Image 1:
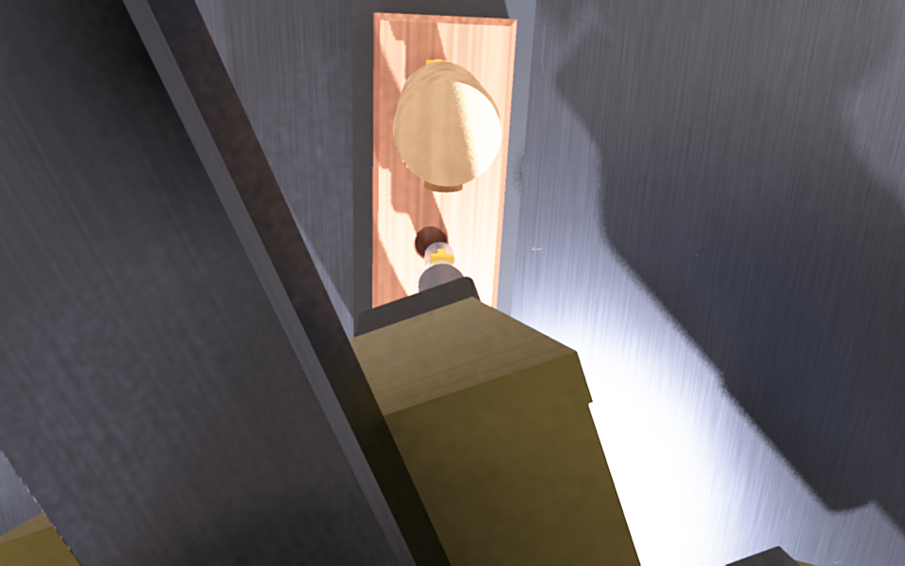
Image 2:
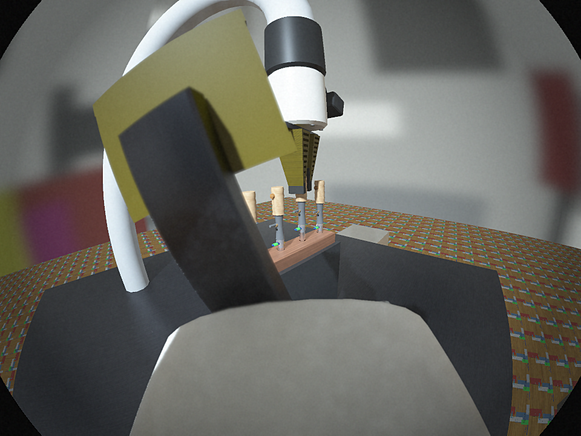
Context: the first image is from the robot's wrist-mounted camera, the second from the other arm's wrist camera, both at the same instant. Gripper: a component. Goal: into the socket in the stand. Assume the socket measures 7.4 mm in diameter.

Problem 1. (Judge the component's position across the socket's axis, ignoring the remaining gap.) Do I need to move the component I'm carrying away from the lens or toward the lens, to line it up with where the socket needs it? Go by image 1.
I need to move it toward the lens.

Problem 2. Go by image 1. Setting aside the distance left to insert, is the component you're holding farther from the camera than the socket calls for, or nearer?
Farther

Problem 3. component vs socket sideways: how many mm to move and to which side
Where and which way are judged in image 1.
1.7 mm, left

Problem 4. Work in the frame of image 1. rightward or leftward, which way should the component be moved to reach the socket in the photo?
leftward
